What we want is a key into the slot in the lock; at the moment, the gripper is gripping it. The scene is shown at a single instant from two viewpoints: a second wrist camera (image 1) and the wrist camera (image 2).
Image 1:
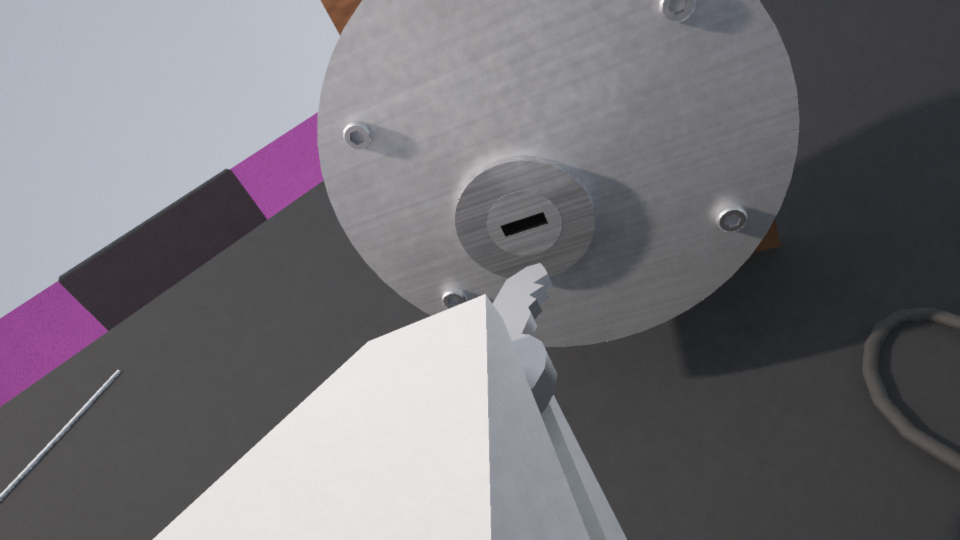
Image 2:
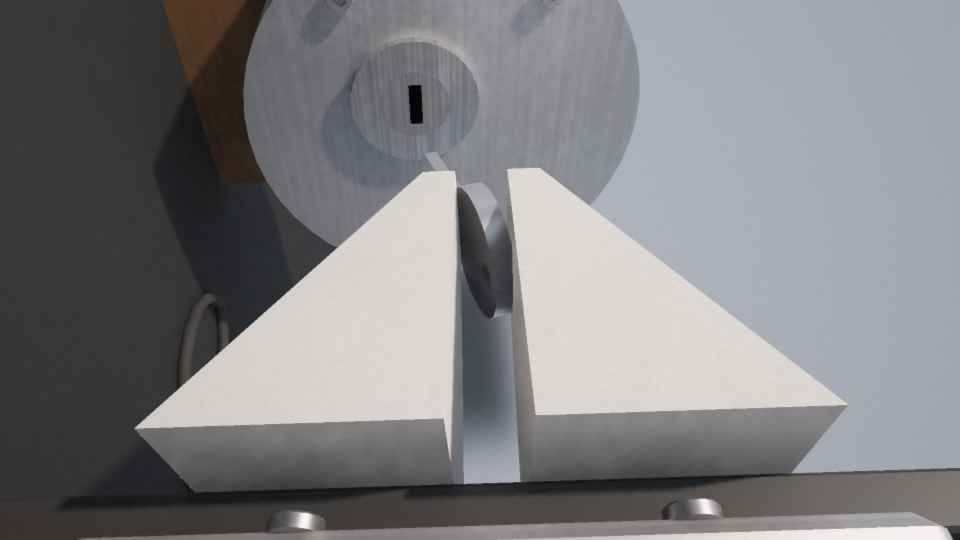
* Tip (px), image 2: (428, 166)
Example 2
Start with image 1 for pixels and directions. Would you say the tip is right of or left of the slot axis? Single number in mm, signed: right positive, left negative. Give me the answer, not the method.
2.7
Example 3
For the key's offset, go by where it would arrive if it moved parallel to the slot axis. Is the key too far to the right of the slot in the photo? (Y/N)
Y
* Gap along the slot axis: 17.7 mm
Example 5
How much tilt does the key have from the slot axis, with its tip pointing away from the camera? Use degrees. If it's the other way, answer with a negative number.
6
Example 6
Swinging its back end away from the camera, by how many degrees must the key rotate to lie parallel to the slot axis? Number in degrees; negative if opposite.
6
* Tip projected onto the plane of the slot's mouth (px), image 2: (421, 119)
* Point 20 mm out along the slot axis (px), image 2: (422, 157)
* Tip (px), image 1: (536, 270)
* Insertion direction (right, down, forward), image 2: [-0.14, -0.67, 0.73]
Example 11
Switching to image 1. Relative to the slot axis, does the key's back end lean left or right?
Left
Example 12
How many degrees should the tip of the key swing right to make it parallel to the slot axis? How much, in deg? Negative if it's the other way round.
-12
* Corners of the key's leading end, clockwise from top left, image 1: (526, 266), (540, 262), (545, 274), (532, 277)
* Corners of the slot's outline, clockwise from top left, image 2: (408, 85), (421, 84), (423, 123), (410, 124)
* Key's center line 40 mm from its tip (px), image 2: (504, 284)
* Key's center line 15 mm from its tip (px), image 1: (511, 320)
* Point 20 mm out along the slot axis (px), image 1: (517, 290)
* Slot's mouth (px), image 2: (415, 104)
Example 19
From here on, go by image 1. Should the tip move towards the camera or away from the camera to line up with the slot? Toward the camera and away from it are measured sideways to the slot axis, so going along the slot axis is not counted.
Away
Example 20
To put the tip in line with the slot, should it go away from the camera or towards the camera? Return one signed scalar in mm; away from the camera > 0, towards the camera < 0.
2.5
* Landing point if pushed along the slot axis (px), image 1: (539, 214)
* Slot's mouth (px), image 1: (524, 224)
